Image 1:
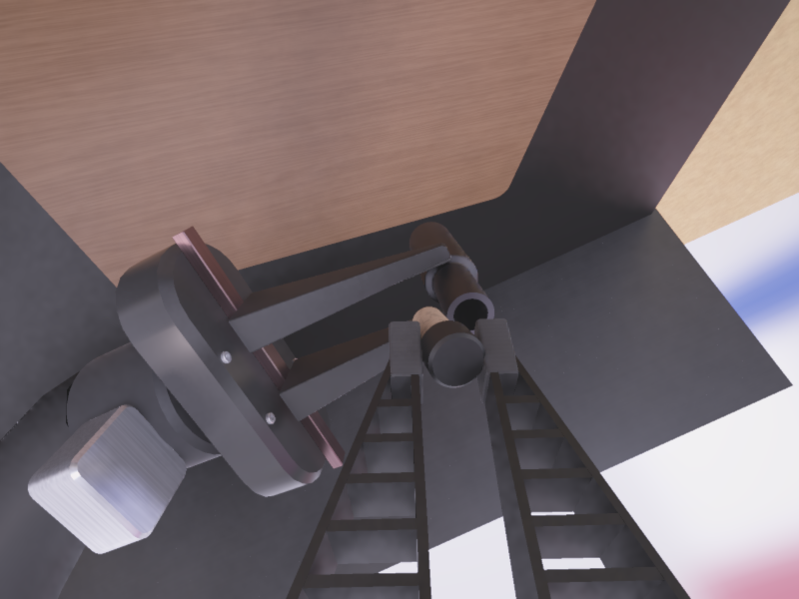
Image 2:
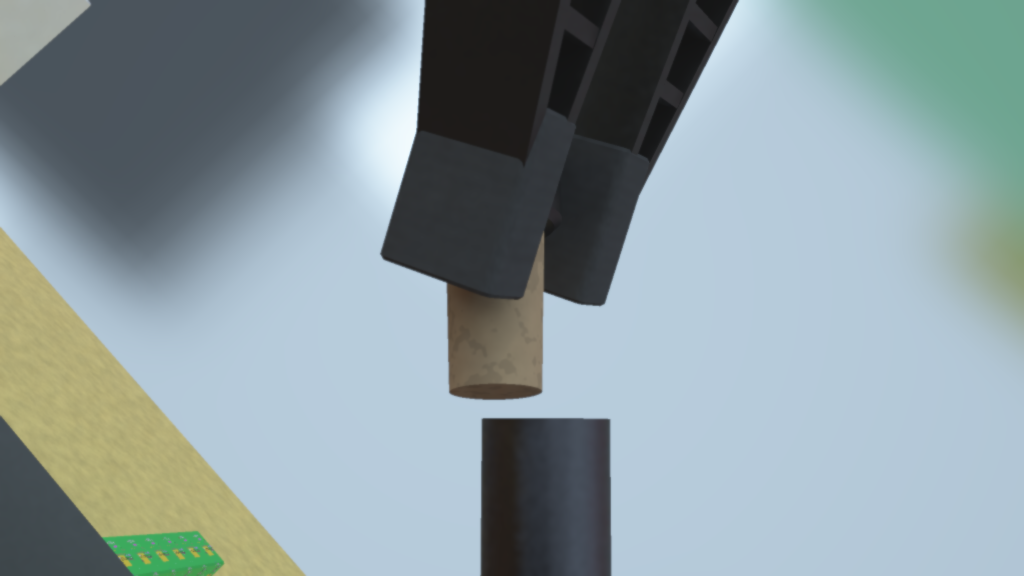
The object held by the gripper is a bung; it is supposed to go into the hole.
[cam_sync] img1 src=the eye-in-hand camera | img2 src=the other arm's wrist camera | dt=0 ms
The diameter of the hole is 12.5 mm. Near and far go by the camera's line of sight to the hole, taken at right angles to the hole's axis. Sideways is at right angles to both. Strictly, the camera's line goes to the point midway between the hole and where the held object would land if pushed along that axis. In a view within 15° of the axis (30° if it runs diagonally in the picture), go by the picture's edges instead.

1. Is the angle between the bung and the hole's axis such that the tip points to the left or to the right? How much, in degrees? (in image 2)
1° right
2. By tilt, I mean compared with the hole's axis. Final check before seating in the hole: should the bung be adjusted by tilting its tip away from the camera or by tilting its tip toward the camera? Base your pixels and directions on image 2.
It should be adjusted by tilting its tip 8° away from the camera.
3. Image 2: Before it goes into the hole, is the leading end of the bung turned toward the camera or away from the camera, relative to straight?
toward
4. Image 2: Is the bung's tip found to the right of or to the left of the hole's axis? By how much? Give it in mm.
6.3 mm left
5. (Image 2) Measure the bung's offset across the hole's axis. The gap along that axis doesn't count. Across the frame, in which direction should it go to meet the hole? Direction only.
right
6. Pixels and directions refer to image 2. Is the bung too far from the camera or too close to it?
Too close to the camera, by 14.4 mm.
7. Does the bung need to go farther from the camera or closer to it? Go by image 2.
Farther from the camera, by 14.4 mm.
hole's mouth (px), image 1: (470, 314)
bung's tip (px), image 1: (428, 322)
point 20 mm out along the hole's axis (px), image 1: (485, 340)
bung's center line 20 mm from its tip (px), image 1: (444, 344)
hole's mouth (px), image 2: (545, 418)
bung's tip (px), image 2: (495, 392)
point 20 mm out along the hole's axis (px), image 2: (545, 270)
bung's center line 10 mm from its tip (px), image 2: (495, 311)
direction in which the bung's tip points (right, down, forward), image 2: [0.01, 0.96, -0.27]
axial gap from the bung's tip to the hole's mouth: 3.0 mm
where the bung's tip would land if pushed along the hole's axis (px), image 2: (495, 417)
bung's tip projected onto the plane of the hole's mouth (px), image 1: (426, 318)
